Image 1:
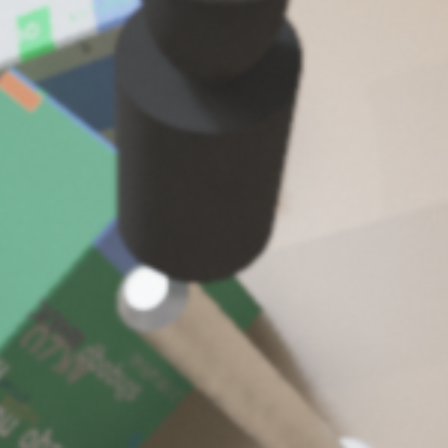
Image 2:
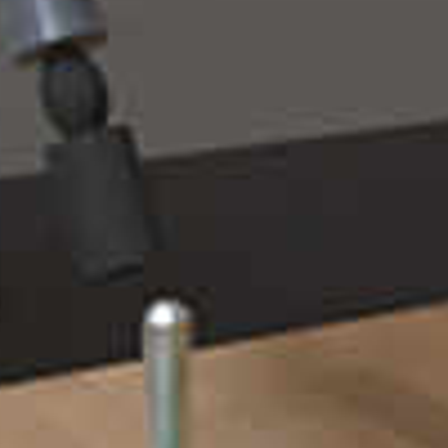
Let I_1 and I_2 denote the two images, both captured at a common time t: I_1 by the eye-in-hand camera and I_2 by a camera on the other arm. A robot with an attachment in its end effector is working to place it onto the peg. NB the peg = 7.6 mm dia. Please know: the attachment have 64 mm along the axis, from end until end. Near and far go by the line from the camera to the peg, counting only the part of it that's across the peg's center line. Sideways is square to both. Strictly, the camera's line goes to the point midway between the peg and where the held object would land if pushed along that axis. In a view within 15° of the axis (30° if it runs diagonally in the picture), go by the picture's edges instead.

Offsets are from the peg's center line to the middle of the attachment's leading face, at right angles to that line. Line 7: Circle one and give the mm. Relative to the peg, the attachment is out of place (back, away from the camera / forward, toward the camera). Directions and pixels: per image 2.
Back, away from the camera, 4.7 mm
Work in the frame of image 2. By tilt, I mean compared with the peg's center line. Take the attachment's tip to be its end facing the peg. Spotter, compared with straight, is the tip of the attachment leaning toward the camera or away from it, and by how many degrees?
Toward the camera, 20°
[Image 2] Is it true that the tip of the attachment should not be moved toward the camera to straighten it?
Yes
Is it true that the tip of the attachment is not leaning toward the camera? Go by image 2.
No
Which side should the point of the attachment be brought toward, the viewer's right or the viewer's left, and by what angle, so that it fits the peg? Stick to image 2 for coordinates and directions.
The viewer's left, 14°
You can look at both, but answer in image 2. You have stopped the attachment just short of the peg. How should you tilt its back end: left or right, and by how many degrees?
Right, 14°
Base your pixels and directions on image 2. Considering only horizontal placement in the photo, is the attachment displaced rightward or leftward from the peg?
It's displaced leftward.
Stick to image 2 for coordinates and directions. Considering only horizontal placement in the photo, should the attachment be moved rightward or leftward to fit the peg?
It should be moved rightward.
